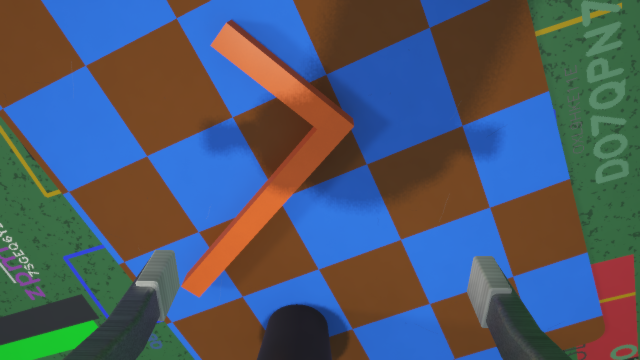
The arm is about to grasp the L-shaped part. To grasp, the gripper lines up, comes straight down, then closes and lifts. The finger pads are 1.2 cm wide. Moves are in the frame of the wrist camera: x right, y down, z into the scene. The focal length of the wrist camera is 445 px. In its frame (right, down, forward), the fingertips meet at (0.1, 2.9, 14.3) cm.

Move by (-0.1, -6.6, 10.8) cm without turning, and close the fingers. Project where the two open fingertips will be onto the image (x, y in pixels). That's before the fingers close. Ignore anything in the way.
(236, 114) and (403, 117)

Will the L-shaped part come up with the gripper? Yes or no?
Yes
